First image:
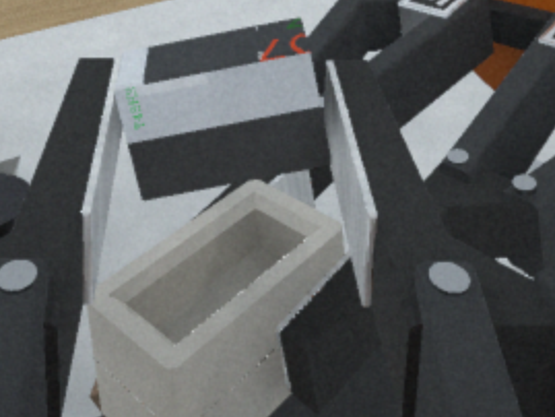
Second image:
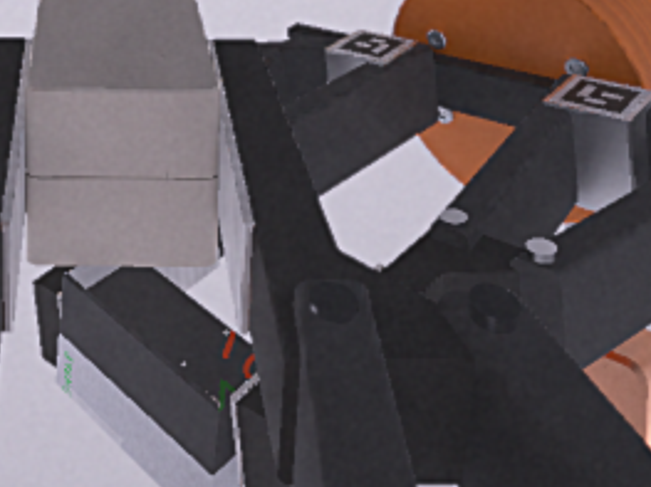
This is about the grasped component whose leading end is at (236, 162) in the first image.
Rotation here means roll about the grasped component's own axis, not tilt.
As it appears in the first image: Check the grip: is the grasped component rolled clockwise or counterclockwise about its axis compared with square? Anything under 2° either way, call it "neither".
neither
